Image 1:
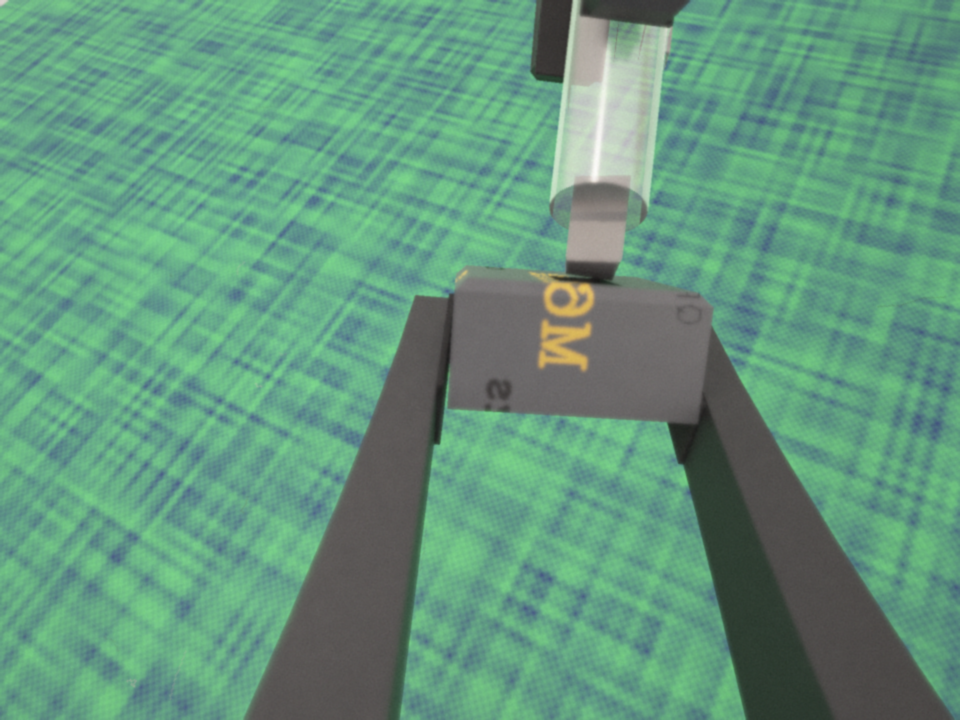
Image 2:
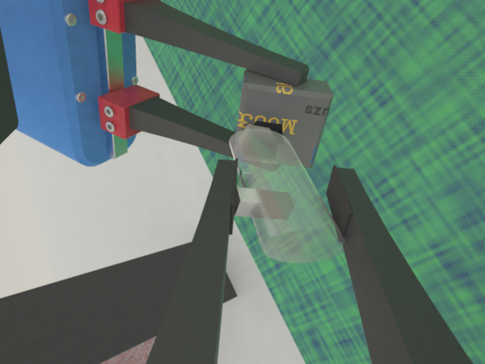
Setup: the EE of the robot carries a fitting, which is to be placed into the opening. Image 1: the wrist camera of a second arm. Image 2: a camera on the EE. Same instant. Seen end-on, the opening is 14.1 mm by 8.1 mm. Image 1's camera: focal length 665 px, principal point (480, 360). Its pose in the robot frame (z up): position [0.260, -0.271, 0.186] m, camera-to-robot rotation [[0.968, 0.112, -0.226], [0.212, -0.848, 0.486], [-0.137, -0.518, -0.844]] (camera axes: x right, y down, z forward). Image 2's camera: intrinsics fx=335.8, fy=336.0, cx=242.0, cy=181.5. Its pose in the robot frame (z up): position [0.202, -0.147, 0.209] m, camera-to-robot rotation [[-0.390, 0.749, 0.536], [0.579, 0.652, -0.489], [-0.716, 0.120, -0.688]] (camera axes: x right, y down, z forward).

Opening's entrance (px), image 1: (581, 280)
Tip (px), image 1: (591, 269)
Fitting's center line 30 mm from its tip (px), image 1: (615, 44)
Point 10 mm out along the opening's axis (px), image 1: (588, 204)
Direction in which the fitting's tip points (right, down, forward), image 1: [-0.12, 0.99, -0.06]
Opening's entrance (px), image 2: (267, 132)
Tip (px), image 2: (255, 133)
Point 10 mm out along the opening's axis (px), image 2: (268, 145)
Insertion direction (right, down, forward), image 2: [0.03, -0.57, 0.82]
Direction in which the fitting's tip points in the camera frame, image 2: [-0.20, -0.63, 0.75]
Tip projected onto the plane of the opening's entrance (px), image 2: (255, 131)
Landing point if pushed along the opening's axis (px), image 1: (589, 282)

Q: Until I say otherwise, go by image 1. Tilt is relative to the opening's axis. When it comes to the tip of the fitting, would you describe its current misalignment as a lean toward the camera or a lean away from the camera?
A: Toward

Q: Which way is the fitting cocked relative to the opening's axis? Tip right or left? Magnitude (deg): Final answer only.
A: Left, 1 degree

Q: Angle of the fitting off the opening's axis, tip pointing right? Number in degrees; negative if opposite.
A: -1

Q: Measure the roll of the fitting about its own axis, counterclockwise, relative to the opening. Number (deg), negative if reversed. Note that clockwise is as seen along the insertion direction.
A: -10

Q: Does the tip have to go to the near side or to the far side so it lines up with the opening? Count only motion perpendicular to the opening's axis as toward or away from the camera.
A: Far side

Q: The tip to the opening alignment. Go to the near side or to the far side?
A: Far side

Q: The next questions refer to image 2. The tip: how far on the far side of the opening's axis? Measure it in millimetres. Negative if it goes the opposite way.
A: -1

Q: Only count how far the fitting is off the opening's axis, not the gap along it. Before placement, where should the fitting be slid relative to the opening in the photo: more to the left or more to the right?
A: It should be slid more to the right.

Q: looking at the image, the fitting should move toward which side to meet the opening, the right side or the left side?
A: the right side
